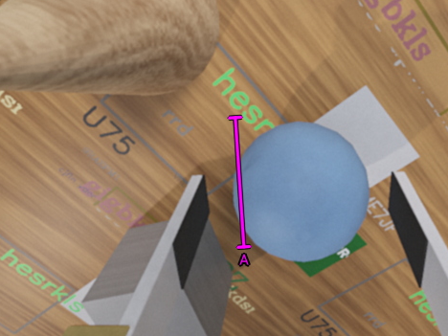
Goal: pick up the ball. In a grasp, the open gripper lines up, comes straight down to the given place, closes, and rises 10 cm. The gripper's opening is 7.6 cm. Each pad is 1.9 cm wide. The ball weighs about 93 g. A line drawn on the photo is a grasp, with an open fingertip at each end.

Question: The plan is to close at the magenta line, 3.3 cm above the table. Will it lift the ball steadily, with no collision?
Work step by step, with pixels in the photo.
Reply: Open fingertips: (235, 117) and (243, 246)
Way in: clear.
The fingers overlap it by 2.6 cm from their tips.
They meet a corner or a slope.
That's too steep for friction to hold.
Answer: No.
